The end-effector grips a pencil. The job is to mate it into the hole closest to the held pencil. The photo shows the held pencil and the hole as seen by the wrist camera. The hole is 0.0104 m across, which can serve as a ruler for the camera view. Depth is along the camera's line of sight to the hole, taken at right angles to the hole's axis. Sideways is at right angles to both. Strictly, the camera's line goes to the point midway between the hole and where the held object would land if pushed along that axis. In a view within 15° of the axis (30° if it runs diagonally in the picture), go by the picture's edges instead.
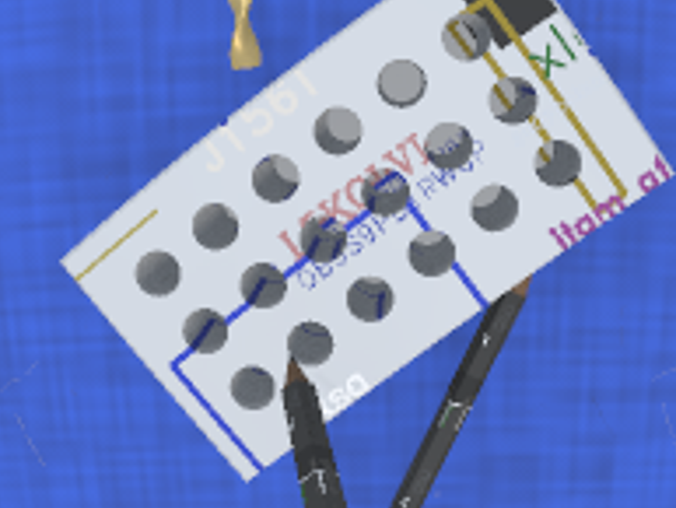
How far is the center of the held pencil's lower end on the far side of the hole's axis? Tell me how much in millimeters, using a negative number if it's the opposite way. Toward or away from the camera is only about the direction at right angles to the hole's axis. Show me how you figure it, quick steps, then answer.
Leading end at (290, 357), hole at (310, 344)
Gap along the axis ≈ 4.9 mm
Pushed straight in, it lands at (293, 351)
Its miss has a component of 12.2 px farther from the camera
Scale that way ≈ 4.37 px/mm
Offset = 12.2 / 4.37 = 2.8 mm
So: +2.8
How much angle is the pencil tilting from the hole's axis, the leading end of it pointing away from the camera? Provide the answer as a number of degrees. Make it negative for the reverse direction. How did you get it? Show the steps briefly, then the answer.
Leading end at (290, 357)
50 mm back along its center line: (319, 482)
If it were straight, that would be at (262, 438)
The difference has a component of 29.0 px farther from the camera
At about 5.36 px/mm, that's 29.0 / 5.36 = 5.4 mm
Its back end leans asin(5.4 / 50) = 6° that way, so its leading end points closer to the camera
So: -6
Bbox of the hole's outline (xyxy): [286, 321, 333, 366]
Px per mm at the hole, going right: 4.5
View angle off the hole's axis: 16 degrees
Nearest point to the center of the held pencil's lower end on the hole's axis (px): (308, 350)
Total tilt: 15 degrees
